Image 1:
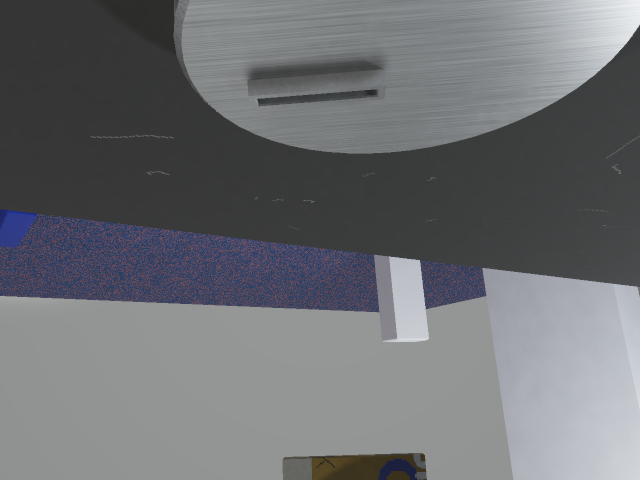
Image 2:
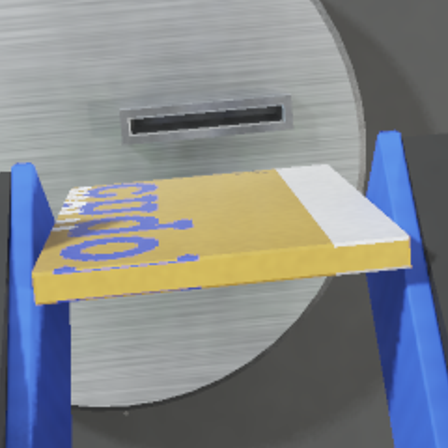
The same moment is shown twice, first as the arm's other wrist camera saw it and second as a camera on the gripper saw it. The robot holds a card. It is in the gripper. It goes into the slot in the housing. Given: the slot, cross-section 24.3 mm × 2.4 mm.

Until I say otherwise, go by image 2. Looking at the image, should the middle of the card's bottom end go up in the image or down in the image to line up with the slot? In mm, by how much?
down, 1 mm
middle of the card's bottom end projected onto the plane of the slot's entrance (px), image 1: (326, 99)
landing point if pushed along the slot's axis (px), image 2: (194, 116)
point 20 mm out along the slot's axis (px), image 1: (324, 190)
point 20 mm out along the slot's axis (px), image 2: (209, 134)
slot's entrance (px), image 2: (206, 120)
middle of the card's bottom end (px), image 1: (353, 455)
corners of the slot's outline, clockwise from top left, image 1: (256, 99), (377, 89), (377, 96), (258, 105)
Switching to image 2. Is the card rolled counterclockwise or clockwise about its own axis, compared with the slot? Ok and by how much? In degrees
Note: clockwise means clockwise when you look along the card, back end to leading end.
0°
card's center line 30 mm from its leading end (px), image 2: (221, 263)
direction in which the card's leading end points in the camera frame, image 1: [-0.03, -0.96, 0.27]
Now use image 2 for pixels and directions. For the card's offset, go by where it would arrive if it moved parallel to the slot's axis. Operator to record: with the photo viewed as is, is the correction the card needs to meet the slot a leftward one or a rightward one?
Rightward
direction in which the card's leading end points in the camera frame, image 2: [-0.07, -0.17, 0.98]
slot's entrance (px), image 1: (317, 97)
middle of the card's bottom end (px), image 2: (201, 186)
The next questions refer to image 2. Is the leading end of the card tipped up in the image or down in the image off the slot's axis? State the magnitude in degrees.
0°
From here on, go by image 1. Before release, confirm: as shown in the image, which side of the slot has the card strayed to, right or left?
Right
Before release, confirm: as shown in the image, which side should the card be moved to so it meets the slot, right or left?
Left
